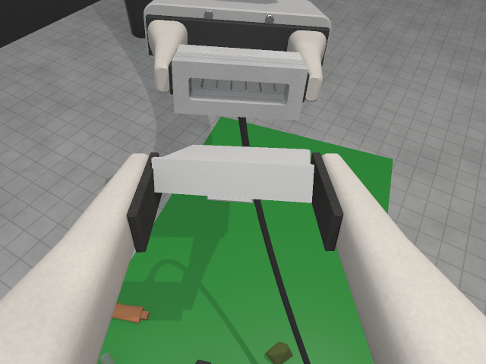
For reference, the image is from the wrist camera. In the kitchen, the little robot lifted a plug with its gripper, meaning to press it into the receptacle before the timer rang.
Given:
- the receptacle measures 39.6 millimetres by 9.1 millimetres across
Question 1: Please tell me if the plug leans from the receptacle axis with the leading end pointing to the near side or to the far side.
Far side
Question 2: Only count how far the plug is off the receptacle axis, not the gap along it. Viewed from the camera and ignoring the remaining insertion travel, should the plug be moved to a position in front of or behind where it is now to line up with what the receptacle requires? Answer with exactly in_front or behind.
in_front
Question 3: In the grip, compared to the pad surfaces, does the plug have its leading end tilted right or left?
Right
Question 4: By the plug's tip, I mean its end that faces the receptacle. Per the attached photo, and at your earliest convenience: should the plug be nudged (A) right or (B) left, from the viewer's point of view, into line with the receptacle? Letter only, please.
B
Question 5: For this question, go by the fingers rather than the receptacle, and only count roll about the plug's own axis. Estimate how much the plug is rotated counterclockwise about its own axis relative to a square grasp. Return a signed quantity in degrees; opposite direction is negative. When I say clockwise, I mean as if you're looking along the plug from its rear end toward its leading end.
-0.6
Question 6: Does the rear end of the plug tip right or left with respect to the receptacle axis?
Left
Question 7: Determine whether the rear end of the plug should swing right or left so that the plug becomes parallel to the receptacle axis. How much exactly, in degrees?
Right, 10.8 degrees
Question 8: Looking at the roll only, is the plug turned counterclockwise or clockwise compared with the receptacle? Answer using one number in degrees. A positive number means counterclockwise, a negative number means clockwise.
+5.2
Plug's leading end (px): x=248, y=159
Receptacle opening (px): x=238, y=92
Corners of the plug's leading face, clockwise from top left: x=191, y=144, x=310, y=149, x=308, y=175, x=191, y=169
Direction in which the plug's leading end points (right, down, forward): [0.19, -0.24, 0.95]
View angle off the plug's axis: 14.1 degrees
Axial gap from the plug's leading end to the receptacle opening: 36.4 mm
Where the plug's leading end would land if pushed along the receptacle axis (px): x=246, y=112
